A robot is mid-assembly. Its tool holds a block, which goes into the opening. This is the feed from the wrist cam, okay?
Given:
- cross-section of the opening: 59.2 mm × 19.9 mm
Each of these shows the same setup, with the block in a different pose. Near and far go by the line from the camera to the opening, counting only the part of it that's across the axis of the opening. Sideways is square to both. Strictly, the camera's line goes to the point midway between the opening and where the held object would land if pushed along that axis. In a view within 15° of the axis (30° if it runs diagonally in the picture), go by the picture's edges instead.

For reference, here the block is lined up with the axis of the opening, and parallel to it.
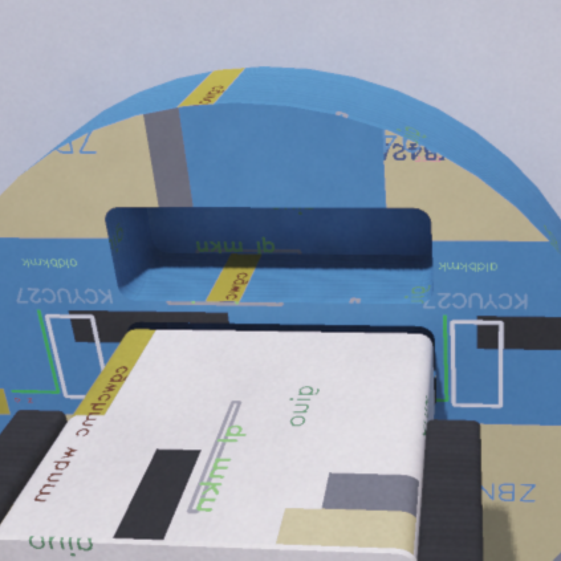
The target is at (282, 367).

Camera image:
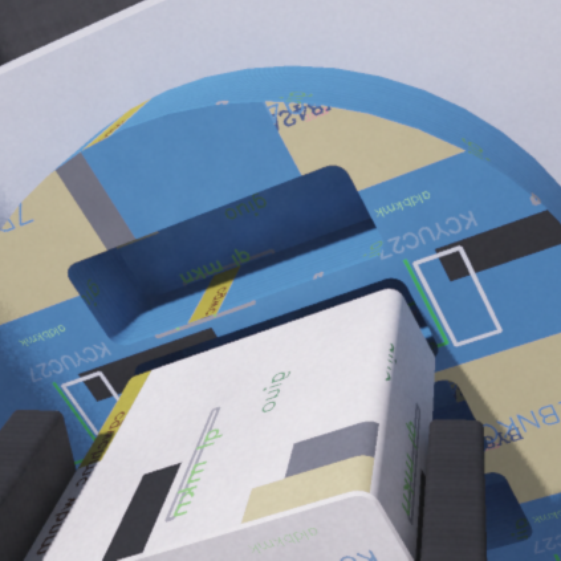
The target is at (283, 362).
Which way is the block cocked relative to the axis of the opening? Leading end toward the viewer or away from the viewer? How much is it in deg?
0°

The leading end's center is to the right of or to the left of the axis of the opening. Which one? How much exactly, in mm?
0.1 mm left

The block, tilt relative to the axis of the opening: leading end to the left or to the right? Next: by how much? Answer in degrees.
0°

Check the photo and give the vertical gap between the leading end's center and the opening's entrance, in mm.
2.8

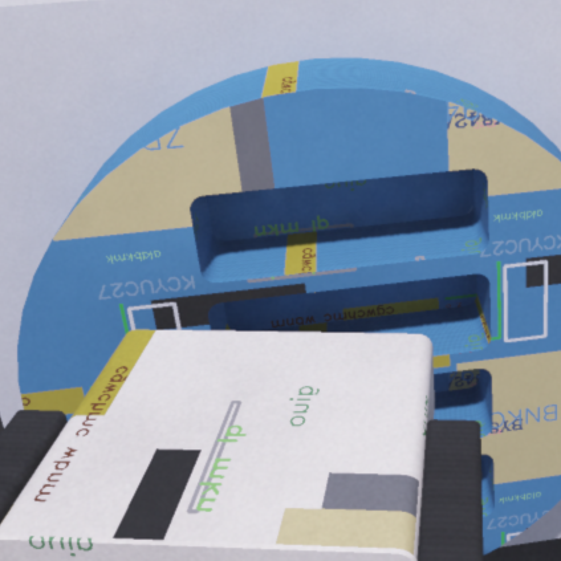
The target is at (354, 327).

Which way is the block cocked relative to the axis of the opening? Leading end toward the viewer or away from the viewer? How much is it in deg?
1° toward

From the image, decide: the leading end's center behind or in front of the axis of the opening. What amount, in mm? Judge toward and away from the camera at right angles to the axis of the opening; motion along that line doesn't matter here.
2.0 mm in front

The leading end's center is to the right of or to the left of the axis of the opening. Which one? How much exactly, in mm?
14.7 mm left

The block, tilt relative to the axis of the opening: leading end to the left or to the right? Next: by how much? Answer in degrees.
10° right

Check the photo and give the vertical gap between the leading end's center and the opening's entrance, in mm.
15.3

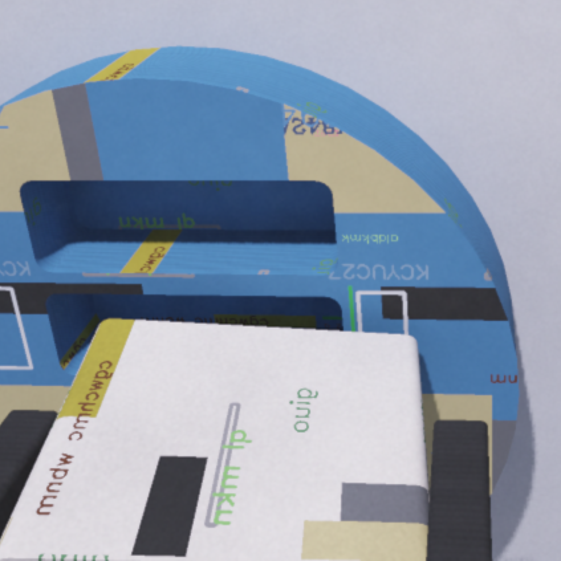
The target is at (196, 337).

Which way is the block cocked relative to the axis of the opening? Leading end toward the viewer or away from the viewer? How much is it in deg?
2° toward

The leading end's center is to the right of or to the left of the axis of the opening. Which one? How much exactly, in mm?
13.4 mm right

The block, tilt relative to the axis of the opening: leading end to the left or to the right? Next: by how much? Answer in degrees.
9° left

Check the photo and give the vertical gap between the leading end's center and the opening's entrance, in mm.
6.2

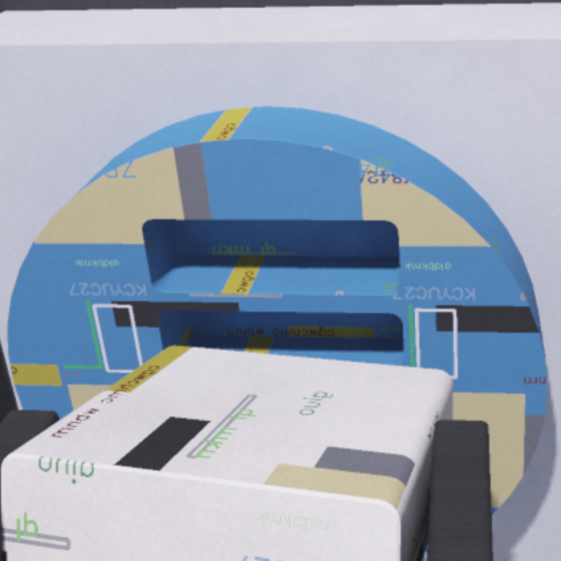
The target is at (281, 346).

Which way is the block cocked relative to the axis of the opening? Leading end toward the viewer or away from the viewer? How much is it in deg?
15° away

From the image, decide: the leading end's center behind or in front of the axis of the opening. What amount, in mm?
17.1 mm in front

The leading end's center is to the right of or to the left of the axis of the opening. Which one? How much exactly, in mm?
8.1 mm right

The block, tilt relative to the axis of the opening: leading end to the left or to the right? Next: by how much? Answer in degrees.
13° right

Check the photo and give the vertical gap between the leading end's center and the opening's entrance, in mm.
33.4
